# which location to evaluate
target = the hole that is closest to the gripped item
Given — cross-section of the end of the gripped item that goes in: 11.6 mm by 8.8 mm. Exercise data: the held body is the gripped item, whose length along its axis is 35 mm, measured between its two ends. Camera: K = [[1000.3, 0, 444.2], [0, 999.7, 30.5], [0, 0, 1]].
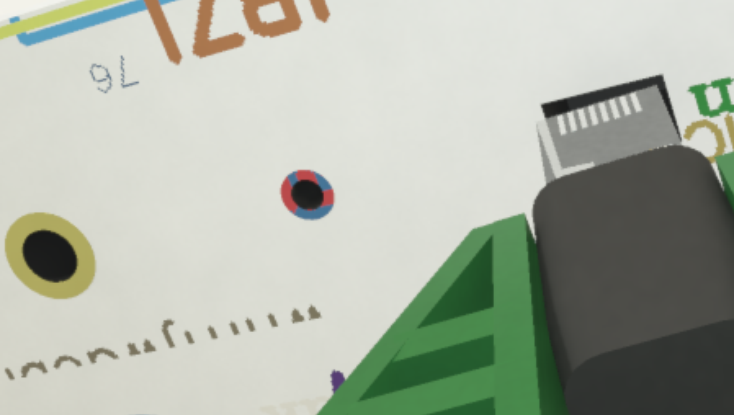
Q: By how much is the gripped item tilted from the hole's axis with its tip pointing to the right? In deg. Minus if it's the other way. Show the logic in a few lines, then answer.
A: Tip at (605, 132)
30 mm back along its center line: (669, 351)
If it were straight, that would be at (591, 316)
The difference has a component of 80.3 px to the right
At about 15.45 px/mm, that's 80.3 / 15.45 = 5.2 mm
Its rear end leans asin(5.2 / 30) = 10° that way, so its tip points to the left
So: -10
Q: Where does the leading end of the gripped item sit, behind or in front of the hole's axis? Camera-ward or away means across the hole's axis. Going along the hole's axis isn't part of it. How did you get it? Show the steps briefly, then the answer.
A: Tip at (605, 132), hole at (610, 122)
Gap along the axis ≈ 5.1 mm
Pushed straight in, it lands at (606, 111)
Its miss has a component of 11.2 px toward the viewer
Scale that way ≈ 9.34 px/mm
Offset = 11.2 / 9.34 = 1.2 mm
So: in front
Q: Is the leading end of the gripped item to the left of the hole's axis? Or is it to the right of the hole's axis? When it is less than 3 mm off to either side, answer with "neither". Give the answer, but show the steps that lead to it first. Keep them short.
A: Tip at (605, 132), hole at (610, 122)
Gap along the axis ≈ 5.1 mm
Pushed straight in, it lands at (606, 111)
Its miss has a component of 5.1 px to the left
Scale that way ≈ 10.26 px/mm
Offset = 5.1 / 10.26 = 0.5 mm
So: neither
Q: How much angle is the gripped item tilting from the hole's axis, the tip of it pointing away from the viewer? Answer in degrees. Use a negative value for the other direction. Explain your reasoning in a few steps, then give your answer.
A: Tip at (605, 132)
30 mm back along its center line: (669, 351)
If it were straight, that would be at (591, 316)
The difference has a component of 31.0 px away from the viewer
At about 12.93 px/mm, that's 31.0 / 12.93 = 2.4 mm
Its rear end leans asin(2.4 / 30) = 5° that way, so its tip points toward the viewer
So: -5
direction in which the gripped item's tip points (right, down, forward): [0.01, -0.39, 0.92]
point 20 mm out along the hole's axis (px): (605, 221)
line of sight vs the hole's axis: 23°
